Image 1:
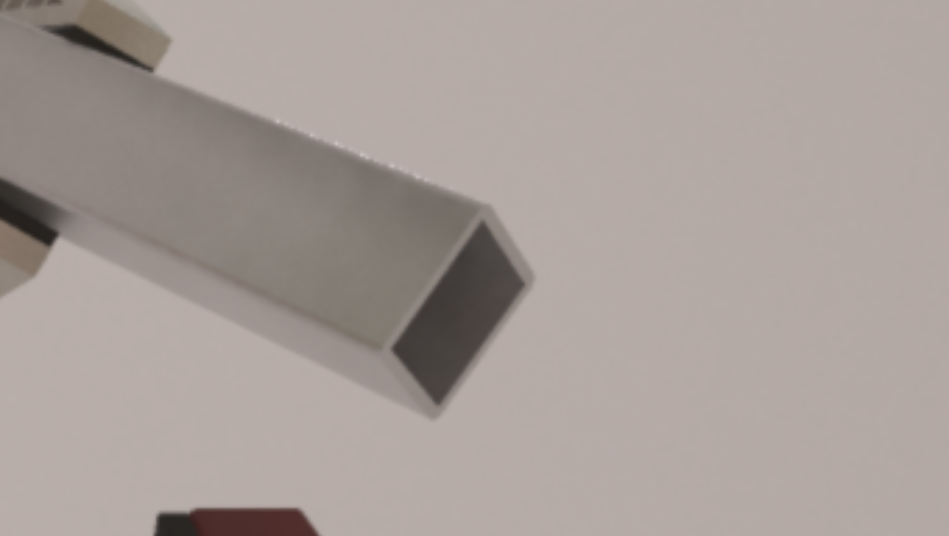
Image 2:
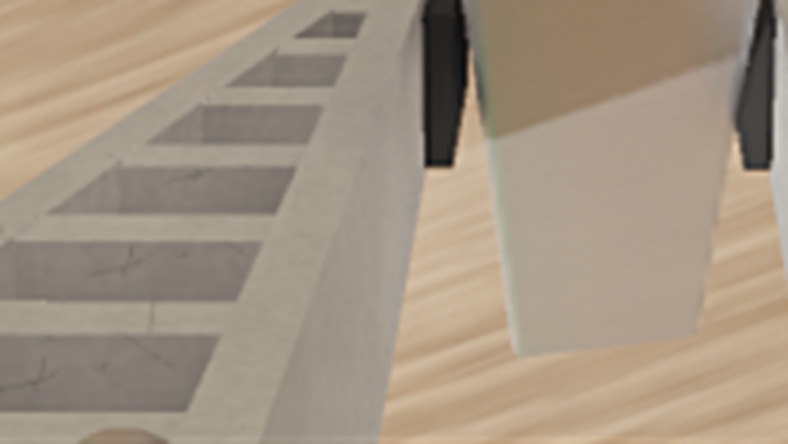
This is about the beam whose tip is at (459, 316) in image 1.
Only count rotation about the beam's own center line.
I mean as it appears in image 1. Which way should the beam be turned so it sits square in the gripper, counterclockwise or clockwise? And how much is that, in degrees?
counterclockwise, 7.2°
